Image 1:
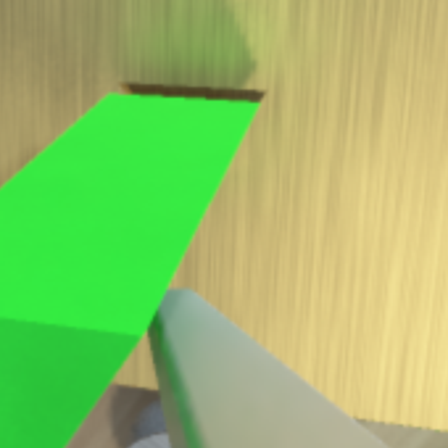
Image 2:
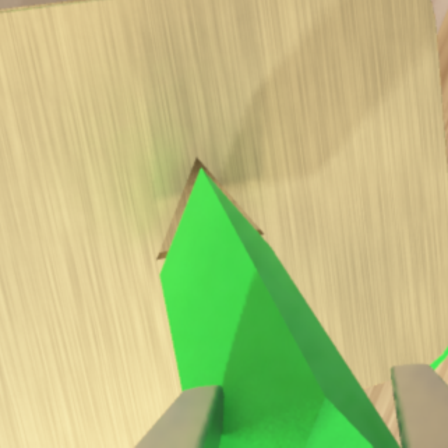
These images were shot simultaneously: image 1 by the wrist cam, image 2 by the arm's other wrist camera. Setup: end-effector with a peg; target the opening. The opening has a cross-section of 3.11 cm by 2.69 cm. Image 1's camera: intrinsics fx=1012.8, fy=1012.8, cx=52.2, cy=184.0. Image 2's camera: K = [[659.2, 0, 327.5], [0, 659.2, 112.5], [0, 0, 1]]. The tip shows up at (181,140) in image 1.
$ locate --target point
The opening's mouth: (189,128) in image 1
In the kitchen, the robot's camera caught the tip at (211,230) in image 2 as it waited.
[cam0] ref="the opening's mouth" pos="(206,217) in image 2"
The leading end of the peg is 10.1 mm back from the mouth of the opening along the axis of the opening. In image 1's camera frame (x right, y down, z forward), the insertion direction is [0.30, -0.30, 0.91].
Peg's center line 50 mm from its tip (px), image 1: (122,224)
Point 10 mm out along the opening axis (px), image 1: (181,140)
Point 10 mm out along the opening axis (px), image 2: (212,229)
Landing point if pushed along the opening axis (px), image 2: (206,217)
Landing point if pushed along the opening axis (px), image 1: (190,128)
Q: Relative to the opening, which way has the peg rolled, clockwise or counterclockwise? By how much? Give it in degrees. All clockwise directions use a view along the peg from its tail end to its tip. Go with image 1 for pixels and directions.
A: 0°
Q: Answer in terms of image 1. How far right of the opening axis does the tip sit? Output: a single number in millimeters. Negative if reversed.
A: +0.2
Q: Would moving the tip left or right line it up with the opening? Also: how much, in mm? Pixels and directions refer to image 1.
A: Left, 0.2 mm
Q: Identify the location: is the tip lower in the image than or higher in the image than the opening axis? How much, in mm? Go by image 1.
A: Higher, 0.1 mm
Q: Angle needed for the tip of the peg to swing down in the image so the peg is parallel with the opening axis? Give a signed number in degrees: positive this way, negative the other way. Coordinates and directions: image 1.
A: 0
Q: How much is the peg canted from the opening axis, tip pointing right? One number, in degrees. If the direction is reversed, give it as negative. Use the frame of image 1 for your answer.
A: 0
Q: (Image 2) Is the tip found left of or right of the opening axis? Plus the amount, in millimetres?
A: Left, 0.2 mm
